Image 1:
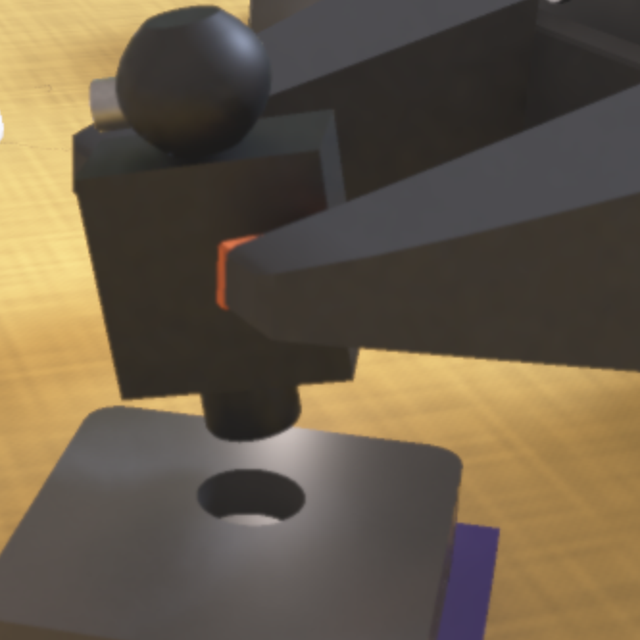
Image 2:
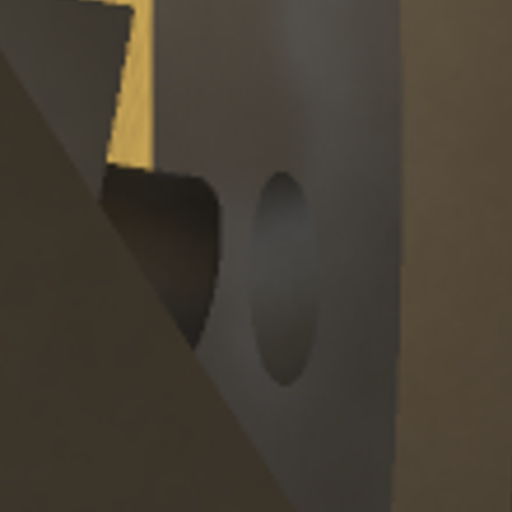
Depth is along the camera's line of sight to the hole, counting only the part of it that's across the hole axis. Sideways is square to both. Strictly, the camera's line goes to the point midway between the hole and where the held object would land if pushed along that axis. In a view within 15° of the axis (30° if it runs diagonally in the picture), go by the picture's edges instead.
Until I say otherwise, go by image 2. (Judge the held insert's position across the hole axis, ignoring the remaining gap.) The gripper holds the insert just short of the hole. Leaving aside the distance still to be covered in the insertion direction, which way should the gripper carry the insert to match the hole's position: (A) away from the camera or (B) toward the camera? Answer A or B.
A
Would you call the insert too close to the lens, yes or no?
Yes
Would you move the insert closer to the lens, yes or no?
No
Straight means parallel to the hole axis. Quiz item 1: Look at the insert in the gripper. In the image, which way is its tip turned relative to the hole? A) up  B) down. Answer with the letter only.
B
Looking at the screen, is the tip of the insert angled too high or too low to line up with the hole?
Too low
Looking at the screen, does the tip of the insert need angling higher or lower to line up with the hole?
Higher
